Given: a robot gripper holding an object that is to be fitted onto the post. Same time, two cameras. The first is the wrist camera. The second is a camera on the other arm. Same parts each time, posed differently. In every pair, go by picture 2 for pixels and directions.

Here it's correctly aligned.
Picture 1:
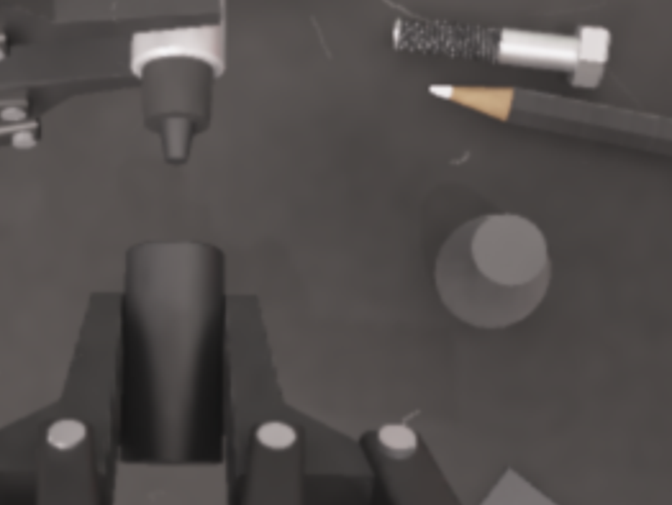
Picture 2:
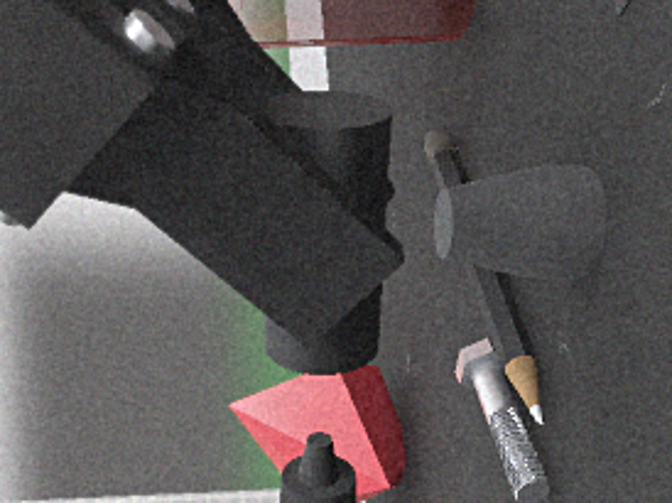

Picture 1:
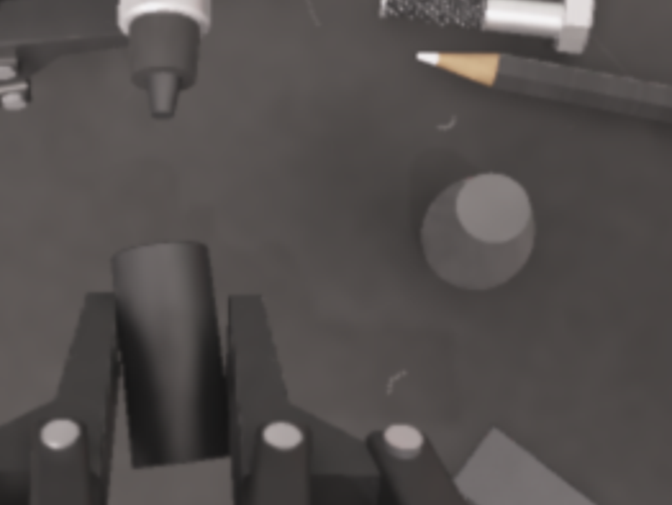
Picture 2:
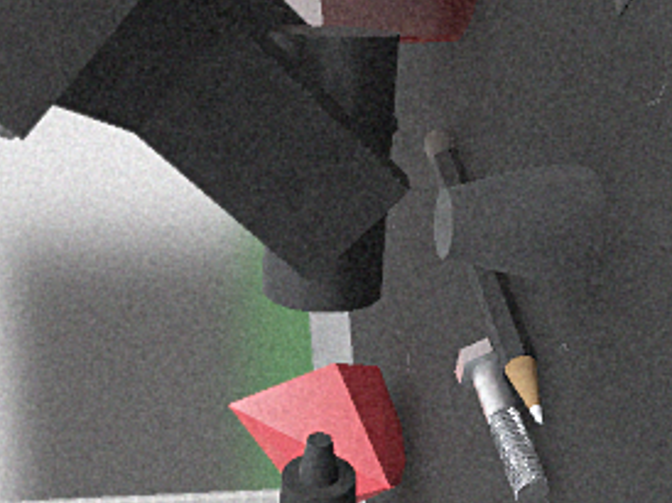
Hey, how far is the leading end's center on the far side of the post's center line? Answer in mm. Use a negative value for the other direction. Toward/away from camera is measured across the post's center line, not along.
0
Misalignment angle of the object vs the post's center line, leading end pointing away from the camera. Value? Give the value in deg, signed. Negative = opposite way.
-8
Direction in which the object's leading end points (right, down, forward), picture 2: [-0.03, 0.90, 0.43]

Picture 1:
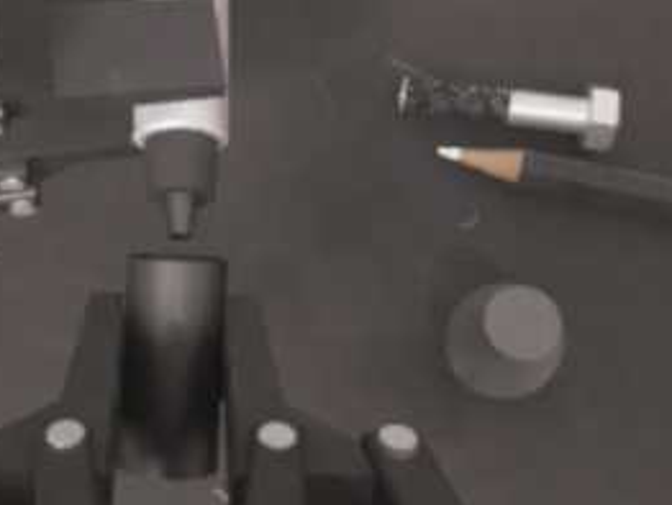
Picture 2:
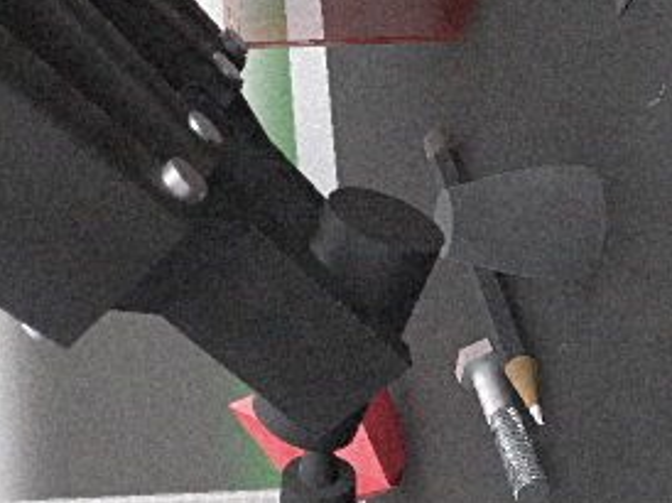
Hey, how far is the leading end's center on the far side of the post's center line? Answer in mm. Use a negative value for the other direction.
0
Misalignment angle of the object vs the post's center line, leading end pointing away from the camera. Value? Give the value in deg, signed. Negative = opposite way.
2
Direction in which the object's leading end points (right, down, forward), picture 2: [-0.32, 0.77, 0.55]

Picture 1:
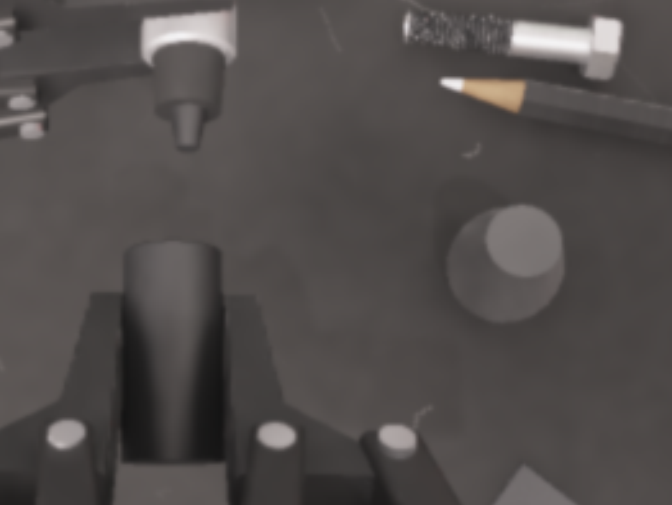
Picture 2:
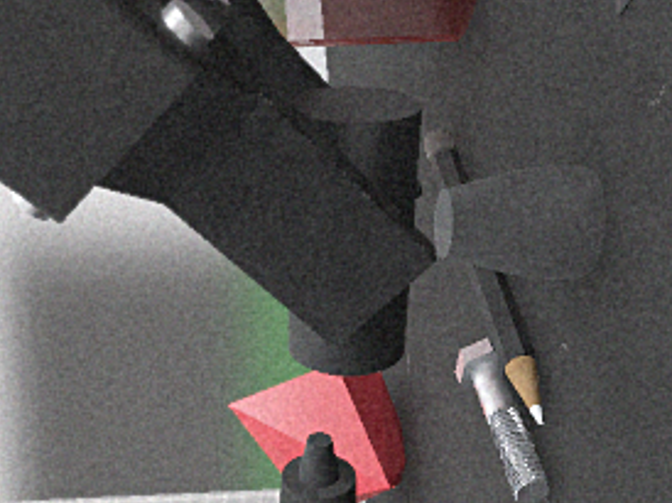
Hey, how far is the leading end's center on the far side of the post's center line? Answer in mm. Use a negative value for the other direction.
-2
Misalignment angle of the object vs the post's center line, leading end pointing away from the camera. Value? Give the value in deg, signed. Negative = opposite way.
-1
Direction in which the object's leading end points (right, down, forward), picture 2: [-0.01, 0.85, 0.53]

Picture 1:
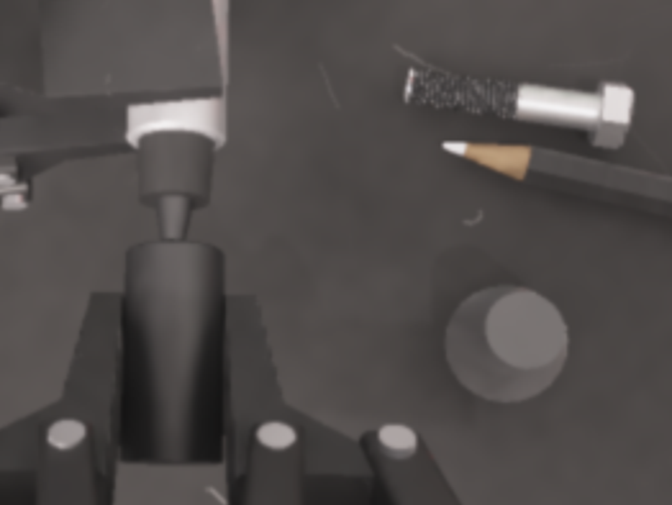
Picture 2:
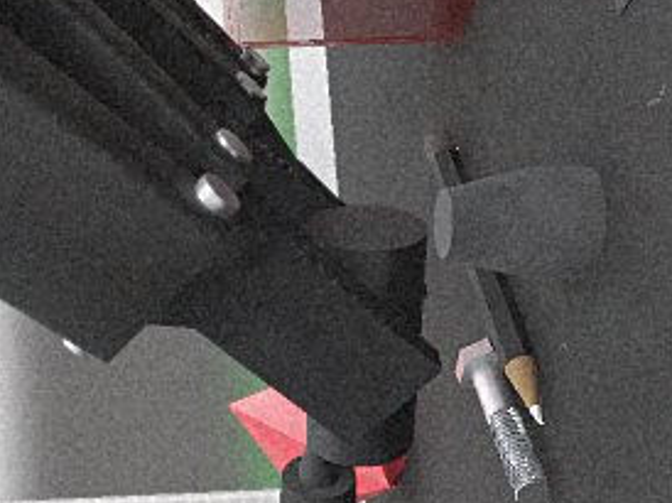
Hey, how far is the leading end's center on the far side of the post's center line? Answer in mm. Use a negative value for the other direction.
0
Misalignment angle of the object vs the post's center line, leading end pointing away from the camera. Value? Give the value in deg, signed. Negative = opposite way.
-1
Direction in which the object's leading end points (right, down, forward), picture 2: [0.00, 0.84, 0.54]

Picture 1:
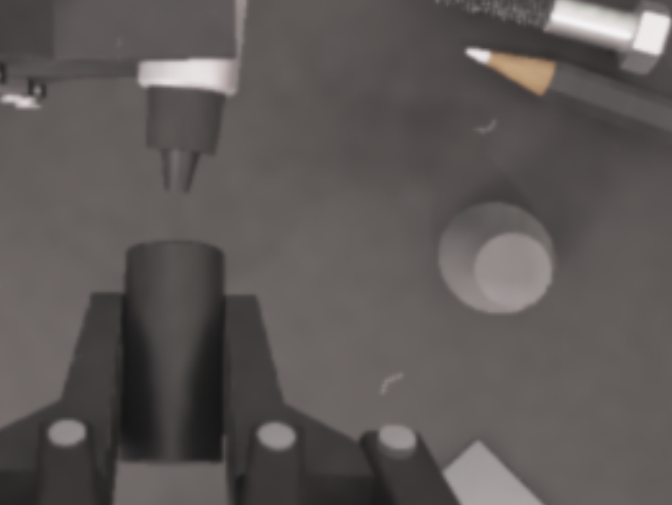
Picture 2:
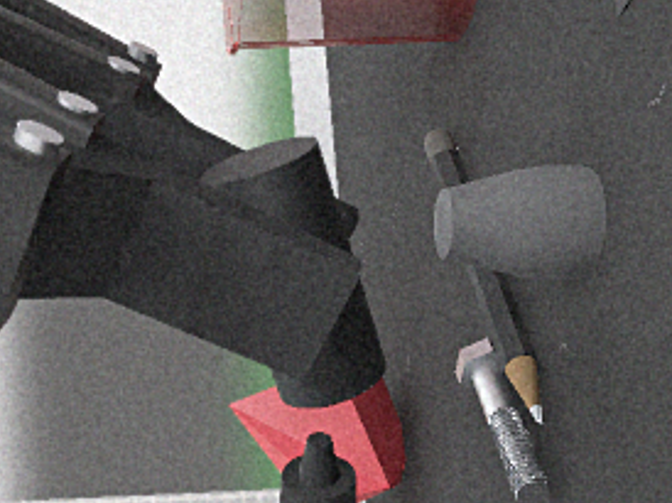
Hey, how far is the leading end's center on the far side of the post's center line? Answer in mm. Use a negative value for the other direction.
1
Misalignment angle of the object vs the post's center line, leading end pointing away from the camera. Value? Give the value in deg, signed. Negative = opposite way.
-5
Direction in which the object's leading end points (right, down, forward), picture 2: [0.30, 0.84, 0.44]
